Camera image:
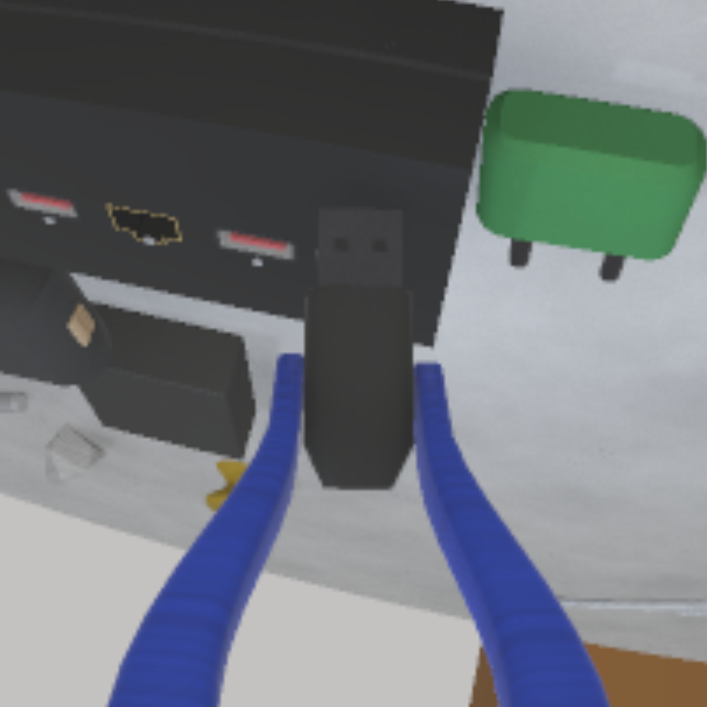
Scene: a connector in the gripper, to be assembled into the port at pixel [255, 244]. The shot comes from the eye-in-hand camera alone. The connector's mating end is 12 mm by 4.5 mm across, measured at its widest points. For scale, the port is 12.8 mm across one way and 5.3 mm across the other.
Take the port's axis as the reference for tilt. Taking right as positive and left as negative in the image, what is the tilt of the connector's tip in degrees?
-14°

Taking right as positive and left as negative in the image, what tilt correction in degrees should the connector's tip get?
14°

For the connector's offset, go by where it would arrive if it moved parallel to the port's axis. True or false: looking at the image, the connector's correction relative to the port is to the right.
False

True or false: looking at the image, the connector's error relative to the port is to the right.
True

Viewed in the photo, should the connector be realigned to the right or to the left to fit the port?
Left

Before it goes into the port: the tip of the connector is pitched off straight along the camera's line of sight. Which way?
Toward the lens

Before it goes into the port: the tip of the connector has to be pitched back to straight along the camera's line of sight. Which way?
Away from the lens

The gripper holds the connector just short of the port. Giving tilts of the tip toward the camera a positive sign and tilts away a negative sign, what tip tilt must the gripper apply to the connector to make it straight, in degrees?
-12°

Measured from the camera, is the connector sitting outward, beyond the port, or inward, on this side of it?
Inward

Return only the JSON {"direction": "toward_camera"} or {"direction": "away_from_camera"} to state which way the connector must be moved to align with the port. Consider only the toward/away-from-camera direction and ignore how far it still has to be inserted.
{"direction": "away_from_camera"}

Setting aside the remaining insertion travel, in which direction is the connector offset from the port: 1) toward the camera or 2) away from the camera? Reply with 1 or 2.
1
